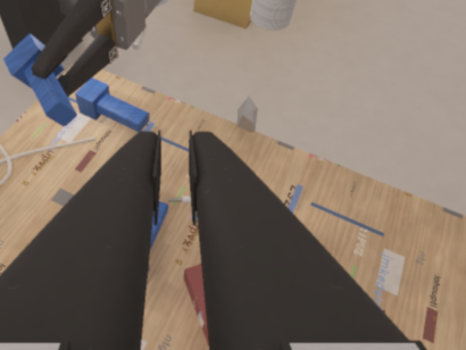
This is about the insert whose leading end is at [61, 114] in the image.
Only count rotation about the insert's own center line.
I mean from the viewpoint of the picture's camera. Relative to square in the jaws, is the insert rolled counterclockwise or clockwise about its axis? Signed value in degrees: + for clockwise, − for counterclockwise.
-29
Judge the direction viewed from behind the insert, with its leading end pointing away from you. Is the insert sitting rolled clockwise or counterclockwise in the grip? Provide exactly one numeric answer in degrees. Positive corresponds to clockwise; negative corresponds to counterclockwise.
29
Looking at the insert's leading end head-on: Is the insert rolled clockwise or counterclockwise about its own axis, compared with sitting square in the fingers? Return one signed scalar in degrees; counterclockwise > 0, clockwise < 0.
29
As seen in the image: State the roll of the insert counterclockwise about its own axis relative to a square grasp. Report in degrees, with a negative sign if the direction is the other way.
29
